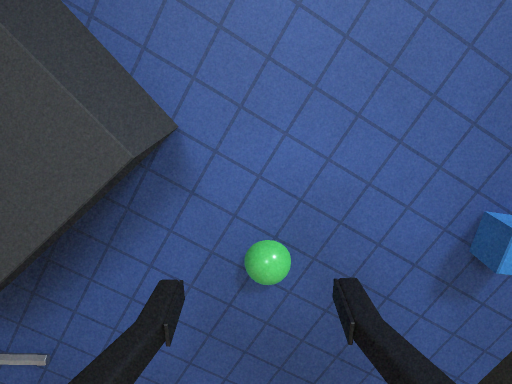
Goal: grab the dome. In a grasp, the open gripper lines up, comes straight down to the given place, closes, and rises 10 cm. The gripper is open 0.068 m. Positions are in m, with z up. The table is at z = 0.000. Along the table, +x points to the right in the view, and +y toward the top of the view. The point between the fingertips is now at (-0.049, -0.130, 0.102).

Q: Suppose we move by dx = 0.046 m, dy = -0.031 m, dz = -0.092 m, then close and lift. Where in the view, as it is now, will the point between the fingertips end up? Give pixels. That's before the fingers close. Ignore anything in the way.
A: (319, 250)

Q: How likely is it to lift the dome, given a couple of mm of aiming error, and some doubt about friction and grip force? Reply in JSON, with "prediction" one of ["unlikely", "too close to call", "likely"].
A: {"prediction": "unlikely"}

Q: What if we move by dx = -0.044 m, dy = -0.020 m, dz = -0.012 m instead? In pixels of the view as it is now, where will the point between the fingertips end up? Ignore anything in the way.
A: (171, 308)

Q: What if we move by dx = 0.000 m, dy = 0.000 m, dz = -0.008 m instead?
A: (258, 278)
